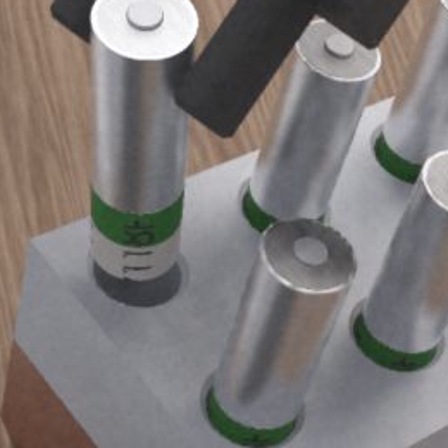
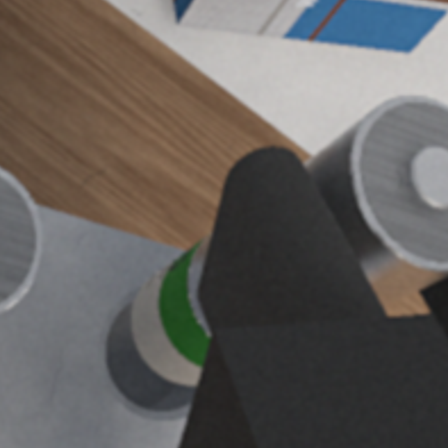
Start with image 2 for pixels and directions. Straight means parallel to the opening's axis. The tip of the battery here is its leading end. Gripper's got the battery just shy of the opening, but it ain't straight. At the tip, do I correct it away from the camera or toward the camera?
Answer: Away

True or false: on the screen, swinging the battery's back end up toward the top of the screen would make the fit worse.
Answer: True

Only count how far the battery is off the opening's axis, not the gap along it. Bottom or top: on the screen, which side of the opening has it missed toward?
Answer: top

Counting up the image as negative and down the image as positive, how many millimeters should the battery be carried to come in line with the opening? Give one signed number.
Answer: +3.6 mm
